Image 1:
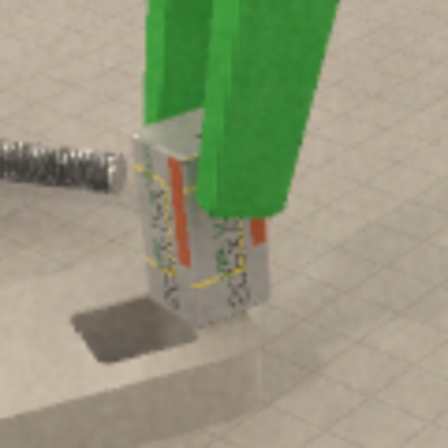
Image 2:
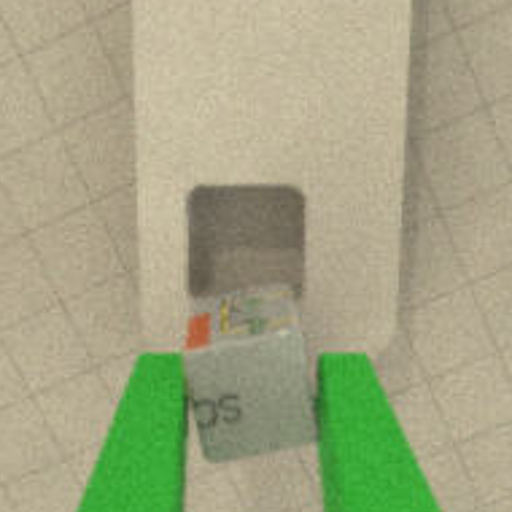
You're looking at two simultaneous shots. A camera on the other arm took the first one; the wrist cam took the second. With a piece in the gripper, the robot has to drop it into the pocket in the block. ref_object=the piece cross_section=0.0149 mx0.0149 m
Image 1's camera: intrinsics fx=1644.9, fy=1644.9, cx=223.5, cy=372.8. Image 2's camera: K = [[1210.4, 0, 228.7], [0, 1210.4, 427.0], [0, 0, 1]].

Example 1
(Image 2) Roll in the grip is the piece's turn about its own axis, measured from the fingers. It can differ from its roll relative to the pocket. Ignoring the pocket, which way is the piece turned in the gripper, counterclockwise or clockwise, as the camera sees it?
It's turned counterclockwise in the gripper.

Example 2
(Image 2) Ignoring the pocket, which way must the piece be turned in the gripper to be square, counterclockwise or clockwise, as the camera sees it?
It must be turned clockwise in the gripper.

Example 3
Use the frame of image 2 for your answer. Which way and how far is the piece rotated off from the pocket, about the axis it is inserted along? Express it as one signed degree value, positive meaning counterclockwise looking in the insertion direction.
+12°

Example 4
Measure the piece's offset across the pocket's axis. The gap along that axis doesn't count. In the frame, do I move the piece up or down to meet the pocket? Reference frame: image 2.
up

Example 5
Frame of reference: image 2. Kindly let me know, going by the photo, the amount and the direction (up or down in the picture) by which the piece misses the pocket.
Down, 13.5 mm

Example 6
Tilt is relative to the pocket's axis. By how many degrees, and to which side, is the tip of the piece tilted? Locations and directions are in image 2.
3° to the left

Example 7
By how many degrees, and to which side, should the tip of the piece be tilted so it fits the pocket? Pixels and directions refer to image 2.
3° to the right
